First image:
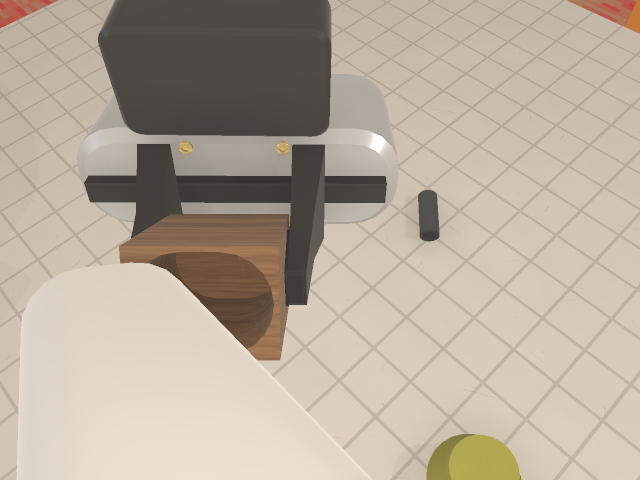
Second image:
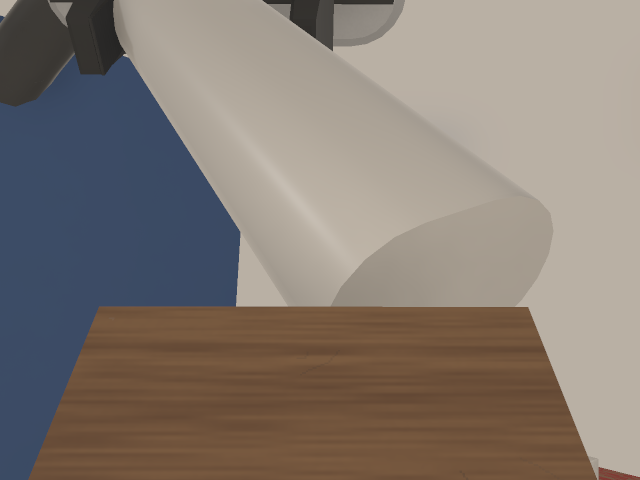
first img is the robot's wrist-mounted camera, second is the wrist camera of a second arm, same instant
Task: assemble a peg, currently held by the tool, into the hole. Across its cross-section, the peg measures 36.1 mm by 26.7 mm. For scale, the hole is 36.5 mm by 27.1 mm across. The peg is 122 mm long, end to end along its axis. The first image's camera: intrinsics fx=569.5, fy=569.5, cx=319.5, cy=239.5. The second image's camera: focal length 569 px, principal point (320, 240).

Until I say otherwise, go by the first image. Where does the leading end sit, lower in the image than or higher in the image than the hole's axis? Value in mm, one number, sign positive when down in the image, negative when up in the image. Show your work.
Leading end at (111, 322), hole at (201, 304)
Gap along the axis ≈ 16.0 mm
Pushed straight in, it lands at (134, 301)
Its miss has a component of 3.7 px up in the image
Scale that way ≈ 3.81 px/mm
Offset = 3.7 / 3.81 = 1.0 mm
Answer: -1.0

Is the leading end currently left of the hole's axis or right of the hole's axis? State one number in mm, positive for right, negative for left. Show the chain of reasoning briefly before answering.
Leading end at (111, 322), hole at (201, 304)
Gap along the axis ≈ 16.0 mm
Pushed straight in, it lands at (134, 301)
Its miss has a component of 67.0 px left
Scale that way ≈ 3.98 px/mm
Offset = 67.0 / 3.98 = 16.8 mm
Answer: -16.8

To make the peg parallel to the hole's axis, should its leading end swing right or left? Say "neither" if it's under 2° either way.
Right

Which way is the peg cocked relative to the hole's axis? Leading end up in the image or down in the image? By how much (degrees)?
0°
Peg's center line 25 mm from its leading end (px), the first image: (129, 364)
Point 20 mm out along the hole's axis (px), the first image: (182, 333)
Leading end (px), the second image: (444, 294)
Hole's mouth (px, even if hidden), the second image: (314, 403)
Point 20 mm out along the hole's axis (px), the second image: (314, 277)
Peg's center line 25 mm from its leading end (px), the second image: (350, 195)
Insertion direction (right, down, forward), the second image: [0.01, 0.63, -0.78]
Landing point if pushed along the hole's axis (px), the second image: (470, 398)
